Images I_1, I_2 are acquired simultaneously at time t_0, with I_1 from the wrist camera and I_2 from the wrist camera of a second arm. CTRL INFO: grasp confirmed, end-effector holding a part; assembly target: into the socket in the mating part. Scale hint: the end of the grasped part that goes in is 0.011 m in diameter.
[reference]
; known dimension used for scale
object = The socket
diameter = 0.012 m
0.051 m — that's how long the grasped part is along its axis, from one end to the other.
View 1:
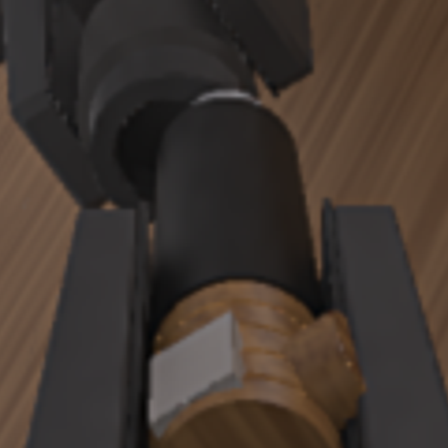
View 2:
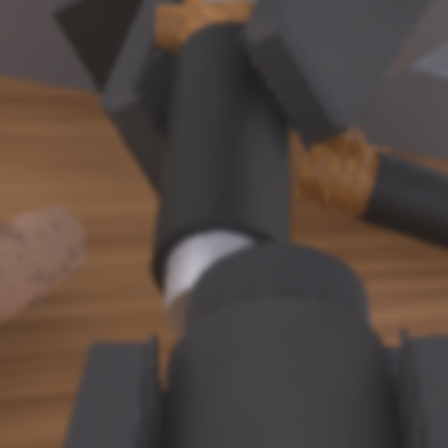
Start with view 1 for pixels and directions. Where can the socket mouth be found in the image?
[172, 151]
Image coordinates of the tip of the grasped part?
[226, 137]
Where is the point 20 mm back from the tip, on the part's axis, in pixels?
[232, 238]
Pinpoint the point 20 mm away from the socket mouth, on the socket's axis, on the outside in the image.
[180, 263]
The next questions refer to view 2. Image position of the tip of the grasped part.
[218, 317]
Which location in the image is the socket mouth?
[277, 307]
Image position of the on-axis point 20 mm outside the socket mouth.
[273, 169]
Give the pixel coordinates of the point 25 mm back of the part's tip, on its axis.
[227, 138]
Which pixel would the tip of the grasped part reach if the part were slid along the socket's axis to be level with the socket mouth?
[218, 321]
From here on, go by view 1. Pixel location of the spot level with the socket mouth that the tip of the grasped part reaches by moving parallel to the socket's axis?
[226, 134]
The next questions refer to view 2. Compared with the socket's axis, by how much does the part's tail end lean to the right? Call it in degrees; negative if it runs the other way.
1
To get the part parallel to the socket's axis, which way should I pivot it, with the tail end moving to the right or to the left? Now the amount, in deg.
1° left
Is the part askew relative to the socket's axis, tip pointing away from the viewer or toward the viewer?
away
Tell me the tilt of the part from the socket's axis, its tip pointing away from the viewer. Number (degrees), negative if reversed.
4
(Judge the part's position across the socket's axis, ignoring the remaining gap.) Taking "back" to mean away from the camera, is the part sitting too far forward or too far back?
too far back
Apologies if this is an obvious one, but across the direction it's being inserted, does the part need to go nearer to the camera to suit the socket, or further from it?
nearer
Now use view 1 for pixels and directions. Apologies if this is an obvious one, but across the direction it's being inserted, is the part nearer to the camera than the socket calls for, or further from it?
nearer
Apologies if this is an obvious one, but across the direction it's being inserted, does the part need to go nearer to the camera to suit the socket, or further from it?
further
